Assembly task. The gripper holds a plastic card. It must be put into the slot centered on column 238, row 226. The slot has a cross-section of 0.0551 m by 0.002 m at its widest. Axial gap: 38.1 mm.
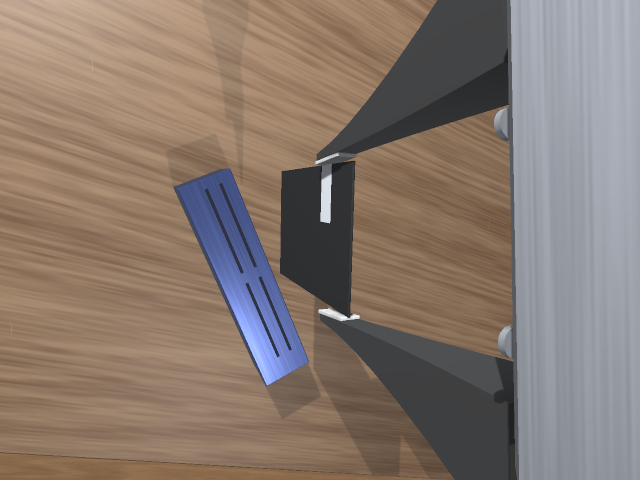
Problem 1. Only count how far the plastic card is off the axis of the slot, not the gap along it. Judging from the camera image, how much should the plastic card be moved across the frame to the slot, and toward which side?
15.2 mm toward the left
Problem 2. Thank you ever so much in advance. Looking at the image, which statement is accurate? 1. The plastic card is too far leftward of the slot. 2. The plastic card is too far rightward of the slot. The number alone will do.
2
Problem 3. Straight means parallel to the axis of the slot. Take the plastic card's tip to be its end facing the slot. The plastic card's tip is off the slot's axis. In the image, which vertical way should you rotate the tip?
Up
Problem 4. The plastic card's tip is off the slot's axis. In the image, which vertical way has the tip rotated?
Down
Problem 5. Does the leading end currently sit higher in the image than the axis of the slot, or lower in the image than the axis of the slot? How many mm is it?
Higher, 5.7 mm
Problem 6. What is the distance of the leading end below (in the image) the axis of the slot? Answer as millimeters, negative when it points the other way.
-5.7
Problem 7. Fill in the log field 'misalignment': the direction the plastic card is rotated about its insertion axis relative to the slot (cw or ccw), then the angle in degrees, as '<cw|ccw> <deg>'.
cw 23
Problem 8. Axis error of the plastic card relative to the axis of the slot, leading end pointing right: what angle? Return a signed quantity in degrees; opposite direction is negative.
1
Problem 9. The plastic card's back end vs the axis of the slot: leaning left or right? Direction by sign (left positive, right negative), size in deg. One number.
1
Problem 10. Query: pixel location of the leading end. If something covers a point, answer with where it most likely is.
[281, 222]
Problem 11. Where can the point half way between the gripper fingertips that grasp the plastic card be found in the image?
[325, 237]
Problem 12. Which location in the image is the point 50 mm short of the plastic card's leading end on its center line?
[314, 231]
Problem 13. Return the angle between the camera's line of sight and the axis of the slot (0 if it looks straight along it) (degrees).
13 degrees
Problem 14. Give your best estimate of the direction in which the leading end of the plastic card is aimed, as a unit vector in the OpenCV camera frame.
[-0.36, -0.11, 0.93]
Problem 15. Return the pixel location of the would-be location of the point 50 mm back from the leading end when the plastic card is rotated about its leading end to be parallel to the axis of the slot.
[316, 235]
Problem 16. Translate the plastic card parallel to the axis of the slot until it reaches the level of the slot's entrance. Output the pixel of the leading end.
[263, 216]
